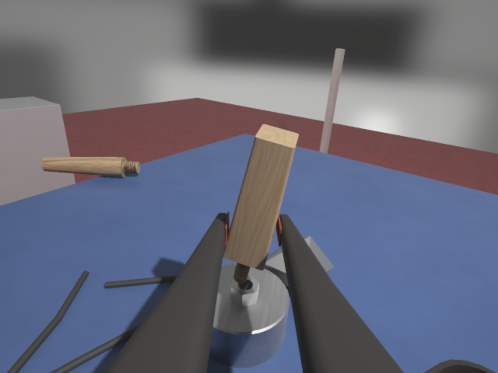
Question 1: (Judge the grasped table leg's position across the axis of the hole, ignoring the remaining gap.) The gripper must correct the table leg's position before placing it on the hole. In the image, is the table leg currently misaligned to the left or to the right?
To the left
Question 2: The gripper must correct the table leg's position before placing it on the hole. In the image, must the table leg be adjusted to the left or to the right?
To the right
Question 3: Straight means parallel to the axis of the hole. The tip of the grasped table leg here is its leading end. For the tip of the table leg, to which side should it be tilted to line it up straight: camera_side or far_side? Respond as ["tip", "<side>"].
["tip", "camera_side"]
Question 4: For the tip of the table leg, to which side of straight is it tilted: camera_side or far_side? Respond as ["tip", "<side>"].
["tip", "far_side"]
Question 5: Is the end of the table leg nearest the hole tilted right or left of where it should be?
left
